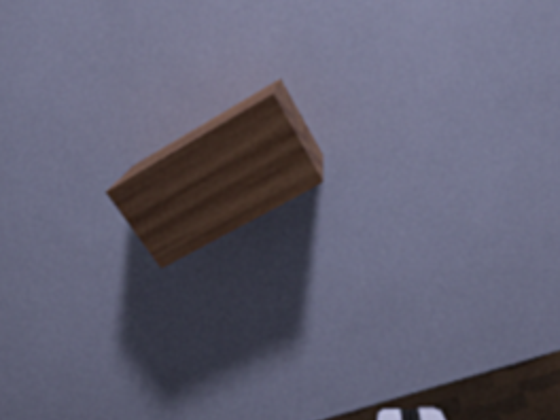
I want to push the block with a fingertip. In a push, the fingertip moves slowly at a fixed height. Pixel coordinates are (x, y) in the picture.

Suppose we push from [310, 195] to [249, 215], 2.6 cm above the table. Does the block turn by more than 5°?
No.
